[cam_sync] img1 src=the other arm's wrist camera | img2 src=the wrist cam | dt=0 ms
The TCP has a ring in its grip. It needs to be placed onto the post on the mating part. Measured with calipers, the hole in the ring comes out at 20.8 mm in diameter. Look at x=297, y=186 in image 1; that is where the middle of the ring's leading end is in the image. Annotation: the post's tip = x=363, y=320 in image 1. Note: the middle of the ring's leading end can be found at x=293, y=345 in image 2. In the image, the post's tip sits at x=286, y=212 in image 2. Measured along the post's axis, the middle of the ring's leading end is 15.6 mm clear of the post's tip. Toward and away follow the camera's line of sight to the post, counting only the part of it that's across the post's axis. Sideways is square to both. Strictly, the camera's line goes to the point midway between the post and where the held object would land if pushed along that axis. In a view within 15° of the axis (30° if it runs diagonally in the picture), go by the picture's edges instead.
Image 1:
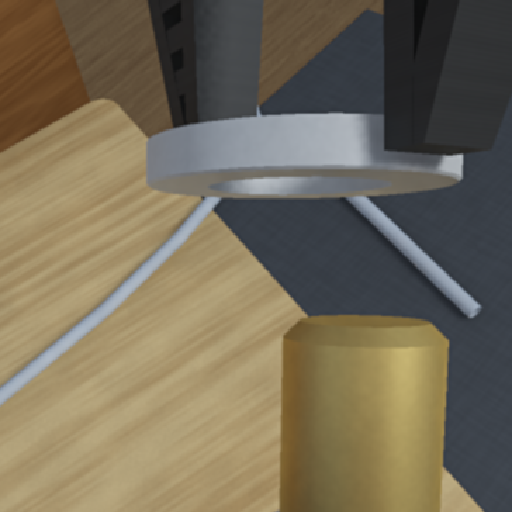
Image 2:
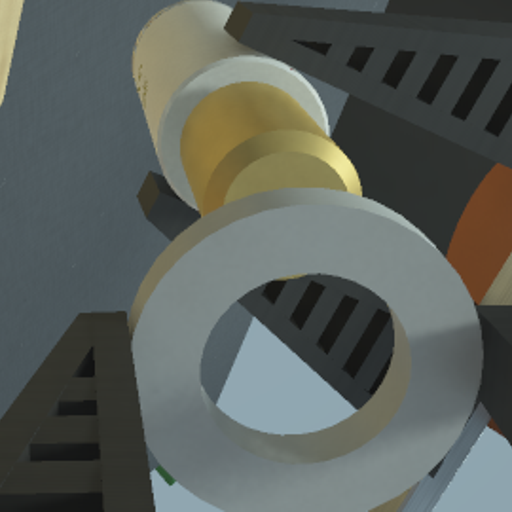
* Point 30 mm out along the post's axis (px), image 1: x=372, y=59
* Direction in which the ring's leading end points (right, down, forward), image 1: [0.00, 0.99, 0.12]
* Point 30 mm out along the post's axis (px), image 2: x=367, y=347
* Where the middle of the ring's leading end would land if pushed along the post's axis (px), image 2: x=262, y=277
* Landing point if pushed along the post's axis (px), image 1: x=294, y=321
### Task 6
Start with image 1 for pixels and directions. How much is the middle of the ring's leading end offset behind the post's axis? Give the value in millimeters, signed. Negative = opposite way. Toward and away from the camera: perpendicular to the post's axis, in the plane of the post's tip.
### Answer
-3.1
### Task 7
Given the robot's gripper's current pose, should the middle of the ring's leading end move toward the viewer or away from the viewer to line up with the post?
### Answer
Away
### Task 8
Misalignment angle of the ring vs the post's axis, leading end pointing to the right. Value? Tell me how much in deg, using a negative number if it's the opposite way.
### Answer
0.0
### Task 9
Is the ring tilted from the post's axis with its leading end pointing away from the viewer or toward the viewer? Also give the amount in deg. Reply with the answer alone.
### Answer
0.0°
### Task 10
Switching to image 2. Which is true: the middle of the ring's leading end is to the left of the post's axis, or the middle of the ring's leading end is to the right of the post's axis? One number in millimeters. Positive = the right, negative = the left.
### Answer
-6.0
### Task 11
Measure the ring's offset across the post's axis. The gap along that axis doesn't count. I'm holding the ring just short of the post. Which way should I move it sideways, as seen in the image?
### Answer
Right.
